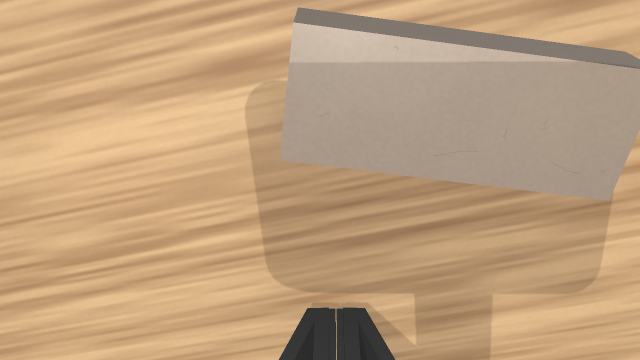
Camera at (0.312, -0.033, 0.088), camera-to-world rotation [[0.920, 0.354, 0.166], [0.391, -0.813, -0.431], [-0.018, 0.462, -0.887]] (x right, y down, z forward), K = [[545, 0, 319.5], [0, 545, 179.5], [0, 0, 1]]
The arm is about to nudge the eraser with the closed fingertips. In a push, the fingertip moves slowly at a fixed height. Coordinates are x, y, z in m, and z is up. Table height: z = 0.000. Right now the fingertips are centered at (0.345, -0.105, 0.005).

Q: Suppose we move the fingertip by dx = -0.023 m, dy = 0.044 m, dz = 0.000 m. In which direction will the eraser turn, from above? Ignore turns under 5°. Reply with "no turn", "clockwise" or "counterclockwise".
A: clockwise

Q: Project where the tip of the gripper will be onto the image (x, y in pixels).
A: (315, 106)

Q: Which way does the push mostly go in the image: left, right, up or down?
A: up

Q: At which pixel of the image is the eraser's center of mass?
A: (455, 105)

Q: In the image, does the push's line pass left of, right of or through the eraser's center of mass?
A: Left of it
